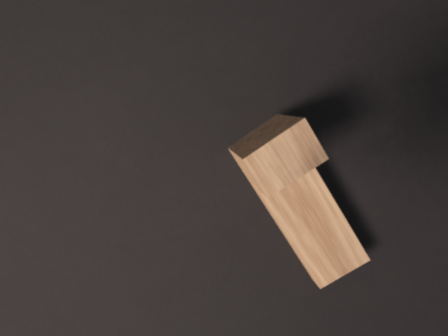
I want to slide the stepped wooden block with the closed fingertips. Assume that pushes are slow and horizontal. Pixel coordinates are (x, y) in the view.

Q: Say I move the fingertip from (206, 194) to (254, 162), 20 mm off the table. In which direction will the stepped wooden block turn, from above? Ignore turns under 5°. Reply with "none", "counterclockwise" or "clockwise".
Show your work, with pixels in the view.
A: In the view, it goes mostly right.
The center of mass is at (291, 188).
The push's line passes above the center of mass.
Pushing right, above the center of mass, turns it clockwise.
Answer: clockwise
